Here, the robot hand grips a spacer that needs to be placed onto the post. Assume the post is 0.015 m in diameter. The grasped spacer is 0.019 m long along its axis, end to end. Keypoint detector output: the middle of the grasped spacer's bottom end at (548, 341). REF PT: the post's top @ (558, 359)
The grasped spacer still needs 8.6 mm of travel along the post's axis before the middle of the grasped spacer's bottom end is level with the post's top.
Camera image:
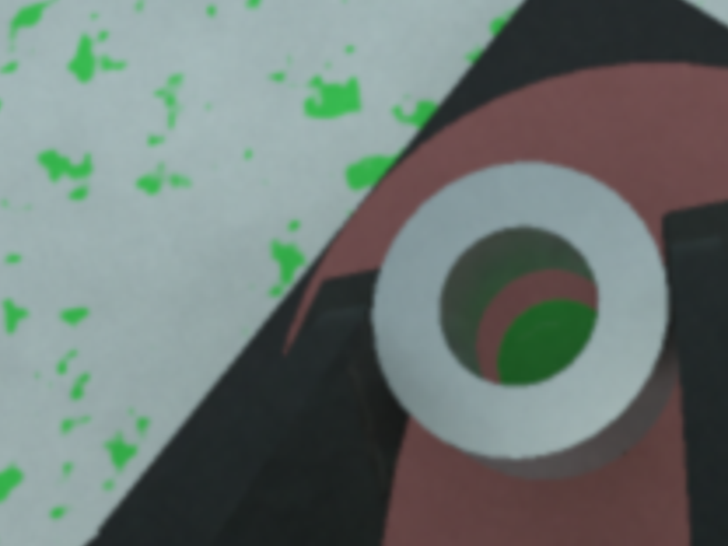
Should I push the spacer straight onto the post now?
Yes. It's lined up and straight, so push it straight on.

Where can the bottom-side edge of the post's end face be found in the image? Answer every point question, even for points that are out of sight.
(557, 422)

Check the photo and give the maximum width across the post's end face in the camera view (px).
125 px

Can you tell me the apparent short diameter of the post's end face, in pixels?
119 px

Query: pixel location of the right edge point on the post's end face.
(619, 358)

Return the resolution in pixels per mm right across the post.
8.2

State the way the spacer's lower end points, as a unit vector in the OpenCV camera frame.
[0.13, 0.37, 0.92]

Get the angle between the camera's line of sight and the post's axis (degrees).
15°

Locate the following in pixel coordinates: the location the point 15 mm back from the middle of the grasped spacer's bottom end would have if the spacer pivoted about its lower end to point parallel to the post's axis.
(525, 310)
